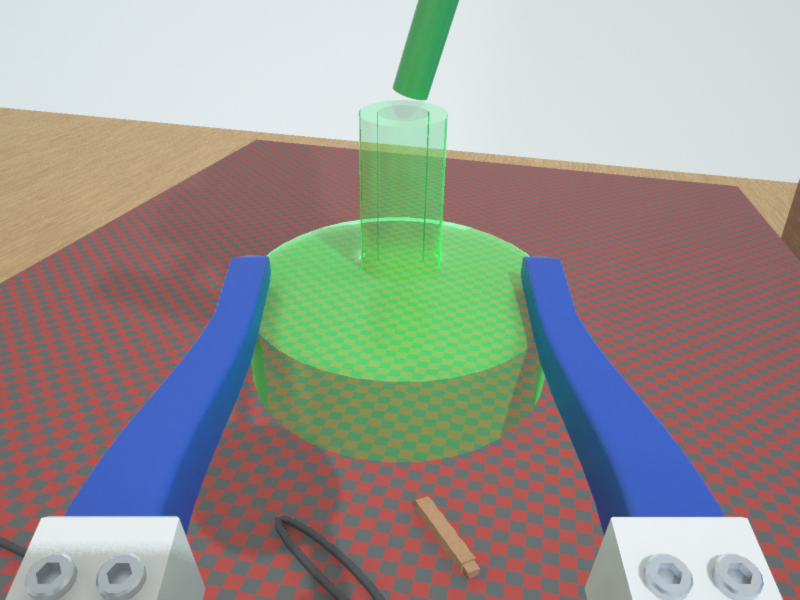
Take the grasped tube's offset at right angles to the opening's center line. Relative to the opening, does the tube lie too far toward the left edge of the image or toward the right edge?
It lies too far toward the right edge.
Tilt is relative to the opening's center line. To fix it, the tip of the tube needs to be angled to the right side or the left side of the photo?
It needs to be angled to the right side.
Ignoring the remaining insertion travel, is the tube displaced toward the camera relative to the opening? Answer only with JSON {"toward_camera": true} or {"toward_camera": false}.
{"toward_camera": false}
